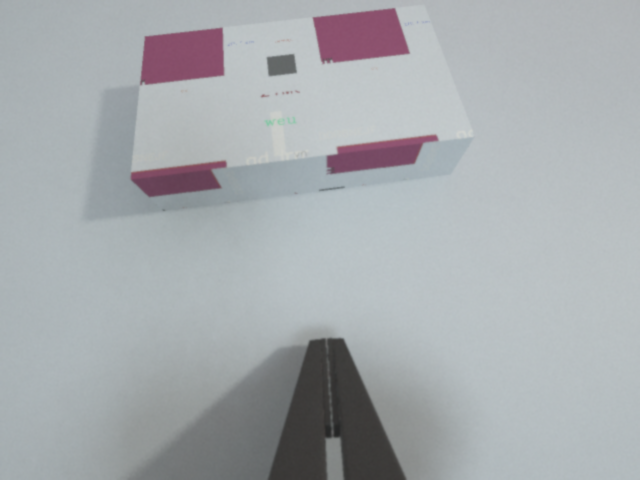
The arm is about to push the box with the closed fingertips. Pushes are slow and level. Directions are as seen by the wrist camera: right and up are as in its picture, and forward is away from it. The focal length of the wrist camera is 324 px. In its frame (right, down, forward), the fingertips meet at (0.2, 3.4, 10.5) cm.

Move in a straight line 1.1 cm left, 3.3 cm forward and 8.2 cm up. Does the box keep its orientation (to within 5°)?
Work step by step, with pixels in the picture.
The push goes from (326, 344) to (298, 126).
In the picture, it goes mostly up.
The center of mass is at (297, 105). Projected to the push's height, it's at (298, 115).
The push's line passes through the center of mass.
Pushing up, through the center of mass, slides it with almost no turn.
Answer: Yes
